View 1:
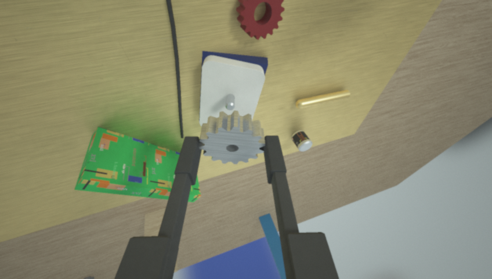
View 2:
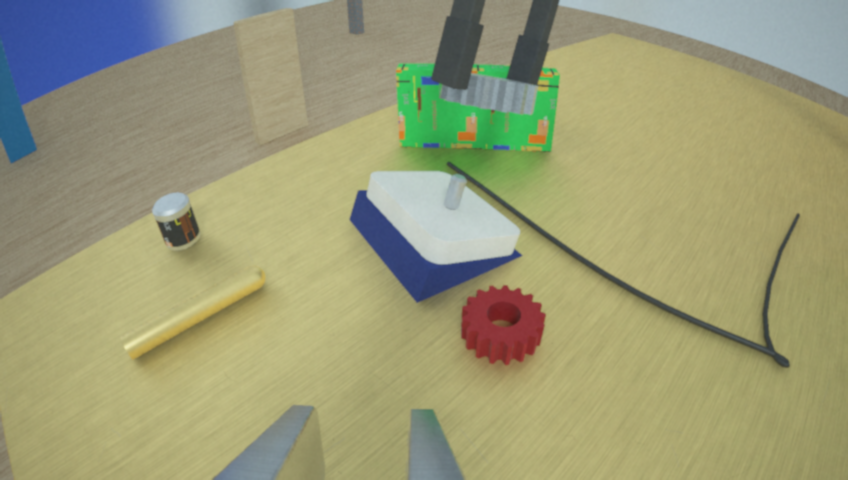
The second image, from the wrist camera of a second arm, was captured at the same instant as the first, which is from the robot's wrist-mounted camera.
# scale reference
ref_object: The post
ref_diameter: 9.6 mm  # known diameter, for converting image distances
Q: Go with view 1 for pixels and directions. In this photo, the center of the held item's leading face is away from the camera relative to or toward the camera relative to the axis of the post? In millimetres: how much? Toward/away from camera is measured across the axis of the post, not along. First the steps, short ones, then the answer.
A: View 1: leading end at [232, 133], post at [230, 107]
View 2: leading end at [486, 104], post at [459, 176]
Let g be the gap along the axis, d the offset away from view 1's camera, and s the offset to the right in view 1
s ≈ 3.3 mm
In view 1 it looks 20.5 mm out along the axis: 0.57 g + 0.82 d - 0.01 s = 20.5
In view 2 it looks 41.5 mm out along the axis: 0.94 g + 0.22 d - 0.25 s = 41.5
Solving: g = 46.8 mm, d = -7.5 mm
So: Toward, 7.5 mm
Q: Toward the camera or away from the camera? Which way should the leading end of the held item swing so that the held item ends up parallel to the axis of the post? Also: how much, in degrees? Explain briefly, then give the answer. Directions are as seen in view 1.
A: If it were straight, the held item would be seen about 43° from end-on
It's seen about 51° from end-on
Its rear end leans 51 - 43 = 8° away from the camera, so its leading end points toward the camera
So: Away, 8 degrees
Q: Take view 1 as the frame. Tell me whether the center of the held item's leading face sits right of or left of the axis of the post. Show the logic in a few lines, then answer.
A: Leading end at [232, 133], post at [230, 107]
Gap along the axis ≈ 46.6 mm
Pushed straight on, it lands at [233, 101]
Its miss has a component of 3.2 px right
Scale that way ≈ 0.97 px/mm
Offset = 3.2 / 0.97 = 3.3 mm
So: Right
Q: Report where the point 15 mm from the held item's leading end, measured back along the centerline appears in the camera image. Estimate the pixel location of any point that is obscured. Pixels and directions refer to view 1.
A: [232, 148]
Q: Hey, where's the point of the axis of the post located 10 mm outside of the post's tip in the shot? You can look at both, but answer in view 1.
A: [229, 113]
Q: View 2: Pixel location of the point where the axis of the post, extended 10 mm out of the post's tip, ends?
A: [464, 160]
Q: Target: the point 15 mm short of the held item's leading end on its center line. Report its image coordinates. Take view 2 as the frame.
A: [490, 77]
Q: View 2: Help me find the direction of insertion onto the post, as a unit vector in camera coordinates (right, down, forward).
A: [-0.23, 0.85, 0.47]
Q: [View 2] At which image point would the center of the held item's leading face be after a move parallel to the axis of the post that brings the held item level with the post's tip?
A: [463, 182]
